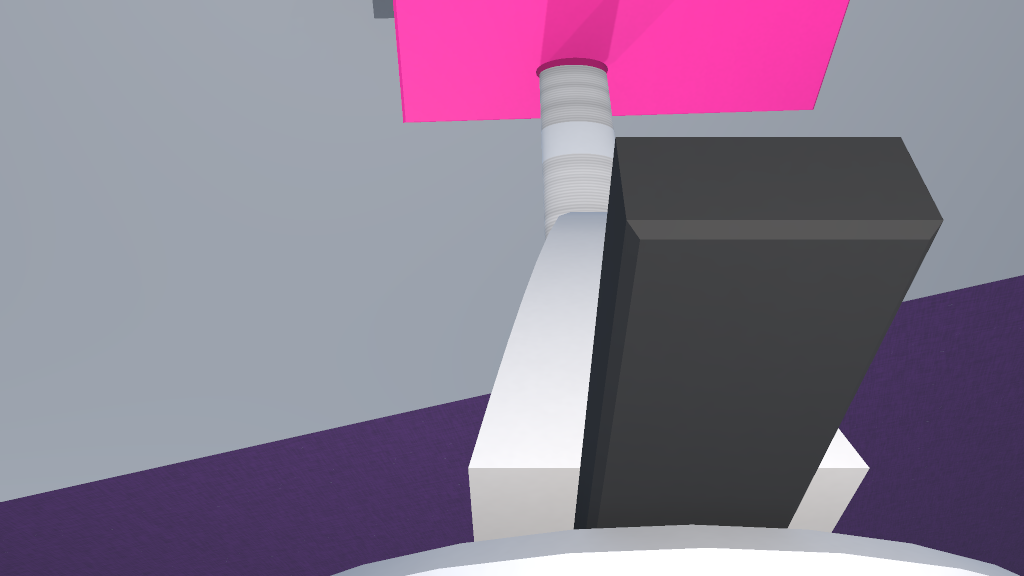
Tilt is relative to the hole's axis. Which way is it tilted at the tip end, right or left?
right
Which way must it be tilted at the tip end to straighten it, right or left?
left
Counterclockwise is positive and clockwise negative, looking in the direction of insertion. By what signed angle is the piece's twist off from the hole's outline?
+1.6°
